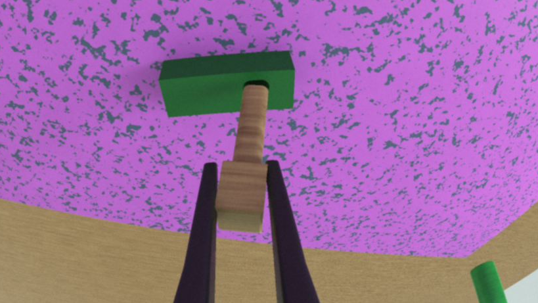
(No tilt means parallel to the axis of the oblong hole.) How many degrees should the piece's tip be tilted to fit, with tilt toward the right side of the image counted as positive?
-9°
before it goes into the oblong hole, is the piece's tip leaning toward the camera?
yes
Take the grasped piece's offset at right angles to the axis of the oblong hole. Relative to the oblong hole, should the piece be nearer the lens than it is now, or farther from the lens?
Farther
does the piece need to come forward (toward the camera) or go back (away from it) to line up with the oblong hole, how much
back, 3.3 mm
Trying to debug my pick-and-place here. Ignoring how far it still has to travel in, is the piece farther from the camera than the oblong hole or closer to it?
Closer
